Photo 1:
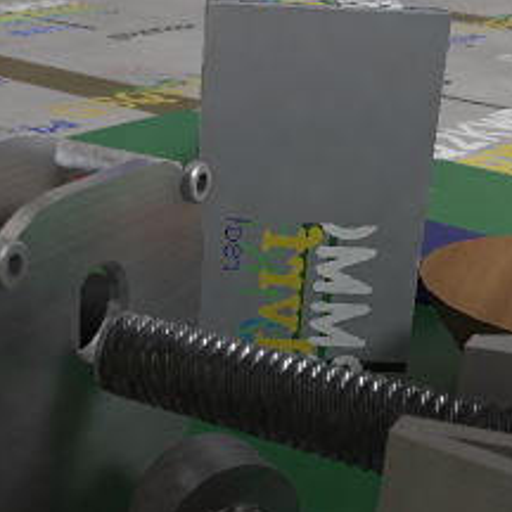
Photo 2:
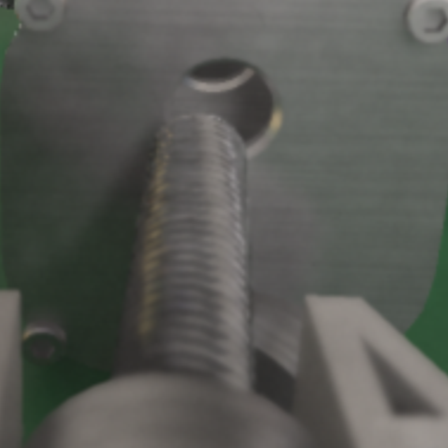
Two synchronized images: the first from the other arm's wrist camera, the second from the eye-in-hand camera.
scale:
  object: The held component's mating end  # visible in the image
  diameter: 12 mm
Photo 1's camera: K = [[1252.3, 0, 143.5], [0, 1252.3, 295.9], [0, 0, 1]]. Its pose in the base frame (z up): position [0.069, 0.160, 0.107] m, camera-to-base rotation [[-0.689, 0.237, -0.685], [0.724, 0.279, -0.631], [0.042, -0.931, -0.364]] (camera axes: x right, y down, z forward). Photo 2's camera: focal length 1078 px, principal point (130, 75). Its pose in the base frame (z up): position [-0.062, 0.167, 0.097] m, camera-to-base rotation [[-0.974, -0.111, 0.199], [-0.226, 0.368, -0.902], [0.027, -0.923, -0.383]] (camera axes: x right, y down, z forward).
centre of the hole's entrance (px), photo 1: (100, 311)
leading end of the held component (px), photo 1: (117, 351)
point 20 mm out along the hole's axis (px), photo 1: (226, 346)
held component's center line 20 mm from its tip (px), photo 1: (242, 386)
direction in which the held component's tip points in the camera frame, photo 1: [-0.81, -0.20, 0.54]
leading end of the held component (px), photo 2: (197, 155)
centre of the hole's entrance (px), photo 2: (223, 112)
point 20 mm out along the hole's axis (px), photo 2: (233, 189)
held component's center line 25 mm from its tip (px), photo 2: (191, 257)
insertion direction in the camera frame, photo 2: [0.02, -0.38, 0.92]
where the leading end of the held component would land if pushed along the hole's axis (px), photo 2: (196, 138)
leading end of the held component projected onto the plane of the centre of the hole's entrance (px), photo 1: (87, 342)
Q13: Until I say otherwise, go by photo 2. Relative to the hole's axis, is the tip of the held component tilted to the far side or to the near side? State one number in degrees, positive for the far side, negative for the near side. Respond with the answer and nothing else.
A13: 3.2
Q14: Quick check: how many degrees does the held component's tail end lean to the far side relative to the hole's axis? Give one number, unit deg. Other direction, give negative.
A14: -3.2
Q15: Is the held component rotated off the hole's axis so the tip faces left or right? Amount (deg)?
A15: 3.2 degrees right
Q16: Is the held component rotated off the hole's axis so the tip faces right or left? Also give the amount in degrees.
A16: 3.2 degrees right
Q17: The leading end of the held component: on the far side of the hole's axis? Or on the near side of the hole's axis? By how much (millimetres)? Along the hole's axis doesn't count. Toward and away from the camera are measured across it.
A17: 3.2 mm to the far side
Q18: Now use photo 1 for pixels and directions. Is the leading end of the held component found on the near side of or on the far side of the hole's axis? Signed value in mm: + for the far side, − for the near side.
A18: -1.1
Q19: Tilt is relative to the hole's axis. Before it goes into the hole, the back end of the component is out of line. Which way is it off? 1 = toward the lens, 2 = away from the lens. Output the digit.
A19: 1
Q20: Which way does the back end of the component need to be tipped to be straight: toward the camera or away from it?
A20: The back end needs to be tipped away from the camera.
